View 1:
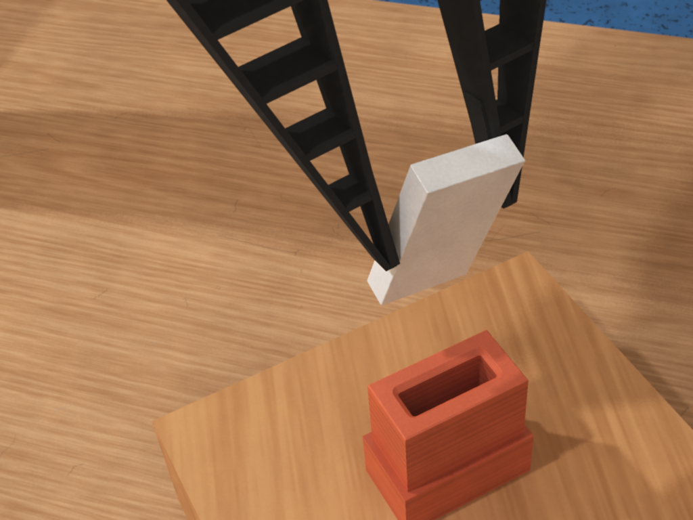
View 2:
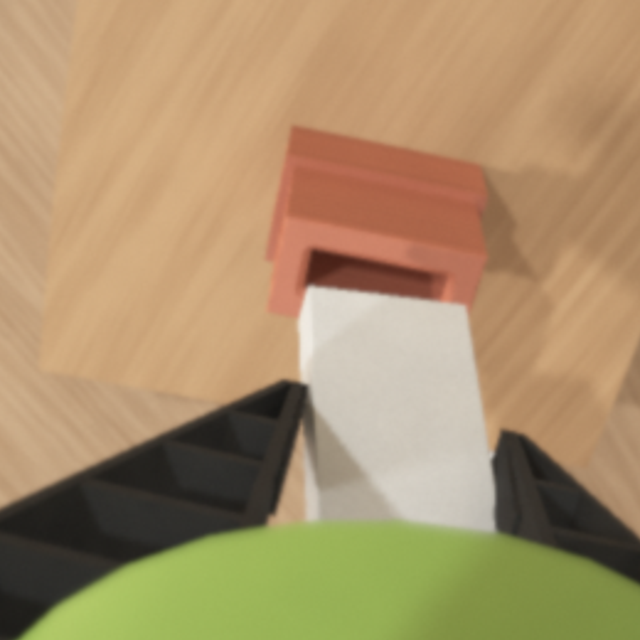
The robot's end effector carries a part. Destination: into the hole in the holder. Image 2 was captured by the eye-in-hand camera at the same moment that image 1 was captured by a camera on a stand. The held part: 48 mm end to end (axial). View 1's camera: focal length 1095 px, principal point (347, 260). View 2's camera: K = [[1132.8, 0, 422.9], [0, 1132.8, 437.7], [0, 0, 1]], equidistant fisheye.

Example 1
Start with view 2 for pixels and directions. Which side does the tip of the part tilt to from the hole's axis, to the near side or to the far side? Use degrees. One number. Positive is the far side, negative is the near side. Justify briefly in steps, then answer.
Tip at (382, 312)
30 mm back along its center line: (397, 467)
If it were straight, that would be at (385, 420)
The difference has a component of 53.0 px to the far side
At about 5.88 px/mm, that's 53.0 / 5.88 = 9.0 mm
Its back end leans asin(9.0 / 30) = 17° that way, so its tip points to the near side
So: -17
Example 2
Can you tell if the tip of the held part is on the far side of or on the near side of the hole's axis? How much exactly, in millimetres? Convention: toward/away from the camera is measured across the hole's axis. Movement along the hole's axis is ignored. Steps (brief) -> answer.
View 2: tip at (382, 312), hole at (375, 285)
View 1: tip at (417, 277), hole at (447, 382)
Let g be the gap along the axis, d the offset away from view 2's camera, and s the offset to the right in view 2
s ≈ 1.1 mm
In view 2 it looks 4.3 mm out along the axis: 0.47 g + 0.88 d - 0.01 s = 4.3
In view 1 it looks 26.2 mm out along the axis: 0.6 g - 0.56 d + 0.57 s = 26.2
Solving: g = 31.5 mm, d = -11.9 mm
So: Near side, 11.9 mm
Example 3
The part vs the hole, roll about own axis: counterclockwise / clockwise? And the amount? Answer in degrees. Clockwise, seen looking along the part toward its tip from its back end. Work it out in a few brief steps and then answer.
Across its tip, its midline runs from (303, 303) to (459, 321)
Matched to the hole, that would run from (303, 303) to (459, 321)
So it's rolled about 0°
So: 0°
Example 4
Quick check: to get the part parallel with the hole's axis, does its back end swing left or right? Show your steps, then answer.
Tip at (382, 312)
30 mm back along its center line: (397, 467)
If it were straight, that would be at (385, 420)
The difference has a component of 11.6 px right
At about 7.25 px/mm, that's 11.6 / 7.25 = 1.6 mm
Its back end leans asin(1.6 / 30) = 3° that way, so its tip points left
So: Left
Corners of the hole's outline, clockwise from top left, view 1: (396, 390), (480, 351), (498, 373), (413, 414)
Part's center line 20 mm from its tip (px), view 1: (436, 234)
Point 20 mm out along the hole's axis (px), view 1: (447, 334)
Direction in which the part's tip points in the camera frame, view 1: [-0.18, 0.53, 0.83]
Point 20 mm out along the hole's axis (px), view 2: (376, 339)
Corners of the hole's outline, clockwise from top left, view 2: (311, 251), (449, 279), (437, 318), (302, 292)
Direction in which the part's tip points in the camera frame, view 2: [-0.09, -0.80, 0.60]
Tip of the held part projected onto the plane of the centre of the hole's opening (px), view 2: (380, 228)
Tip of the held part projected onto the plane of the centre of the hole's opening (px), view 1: (419, 354)
